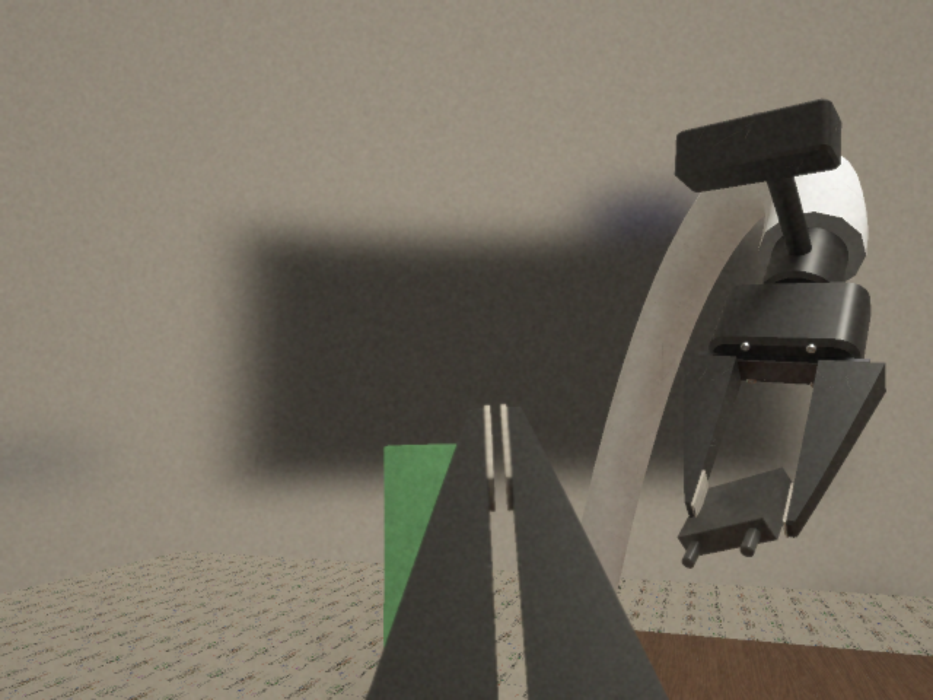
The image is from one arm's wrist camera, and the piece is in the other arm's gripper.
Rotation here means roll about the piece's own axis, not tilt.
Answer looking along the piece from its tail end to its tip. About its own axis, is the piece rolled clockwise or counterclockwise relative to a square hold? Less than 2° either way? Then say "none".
Clockwise
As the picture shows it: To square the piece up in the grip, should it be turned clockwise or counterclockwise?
Clockwise
